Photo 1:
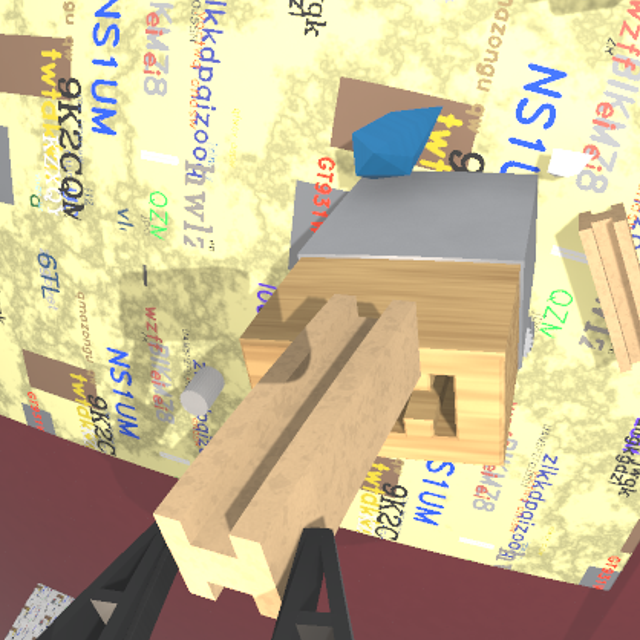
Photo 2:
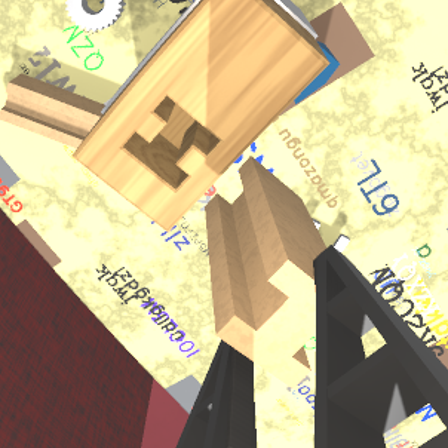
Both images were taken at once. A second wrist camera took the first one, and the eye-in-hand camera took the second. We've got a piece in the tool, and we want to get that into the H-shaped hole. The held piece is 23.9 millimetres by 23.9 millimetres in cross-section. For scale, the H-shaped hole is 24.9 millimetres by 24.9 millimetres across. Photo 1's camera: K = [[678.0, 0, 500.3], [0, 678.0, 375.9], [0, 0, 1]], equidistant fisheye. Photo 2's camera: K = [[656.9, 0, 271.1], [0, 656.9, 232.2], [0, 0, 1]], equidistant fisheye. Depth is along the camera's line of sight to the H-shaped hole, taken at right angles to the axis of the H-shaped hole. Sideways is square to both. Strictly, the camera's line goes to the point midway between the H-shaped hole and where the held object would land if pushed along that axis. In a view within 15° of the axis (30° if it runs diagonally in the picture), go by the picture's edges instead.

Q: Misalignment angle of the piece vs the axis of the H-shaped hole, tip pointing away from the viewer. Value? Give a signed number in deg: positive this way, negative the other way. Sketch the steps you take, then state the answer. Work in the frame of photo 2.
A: Tip at (253, 202)
50 mm back along its center line: (270, 261)
If it were straight, that would be at (254, 273)
The difference has a component of 14.0 px toward the viewer
At about 3.18 px/mm, that's 14.0 / 3.18 = 4.4 mm
Its tail end leans asin(4.4 / 50) = 5° that way, so its tip points away from the viewer
Answer: 5
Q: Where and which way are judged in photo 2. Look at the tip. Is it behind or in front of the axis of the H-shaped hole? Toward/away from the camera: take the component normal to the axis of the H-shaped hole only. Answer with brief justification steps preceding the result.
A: Photo 2: tip at (253, 202), H-shaped hole at (170, 144)
Photo 1: tip at (378, 335), H-shaped hole at (416, 406)
Let g be the gap along the axis, d the offset away from photo 2's camera, and s the offset to the right in photo 2
s ≈ 31.6 mm
In photo 2 it looks 9.5 mm out along the axis: 0.33 g + 0.92 d - 0.19 s = 9.5
In photo 1 it looks -15.6 mm out along the axis: 0.65 g - 0.59 d - 0.48 s = -15.6
Solving: g = 11.0 mm, d = 12.9 mm
Answer: behind
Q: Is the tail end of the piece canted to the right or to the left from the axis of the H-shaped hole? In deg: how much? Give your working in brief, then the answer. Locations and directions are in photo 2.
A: Tip at (253, 202)
50 mm back along its center line: (270, 261)
If it were straight, that would be at (254, 273)
The difference has a component of 13.6 px to the right
At about 3.59 px/mm, that's 13.6 / 3.59 = 3.8 mm
Its tail end leans asin(3.8 / 50) = 4° that way, so its tip points to the left
Answer: right, 4 degrees
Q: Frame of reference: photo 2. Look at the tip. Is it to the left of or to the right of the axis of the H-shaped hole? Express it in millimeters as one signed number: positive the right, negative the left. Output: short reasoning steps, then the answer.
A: Tip at (253, 202), H-shaped hole at (170, 144)
Gap along the axis ≈ 11.1 mm
Pushed straight in, it lands at (253, 190)
Its miss has a component of 88.3 px to the right
Scale that way ≈ 2.8 px/mm
Offset = 88.3 / 2.8 = 31.5 mm
Answer: 31.5
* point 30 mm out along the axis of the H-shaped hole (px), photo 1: (395, 470)
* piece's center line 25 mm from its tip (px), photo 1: (342, 385)
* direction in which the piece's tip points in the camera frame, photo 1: [0.21, -0.56, 0.80]
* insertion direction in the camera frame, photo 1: [0.10, -0.58, 0.81]
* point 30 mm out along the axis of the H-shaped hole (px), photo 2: (160, 174)
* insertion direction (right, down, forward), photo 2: [-0.03, -0.44, 0.90]
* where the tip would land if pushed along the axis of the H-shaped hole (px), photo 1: (387, 315)
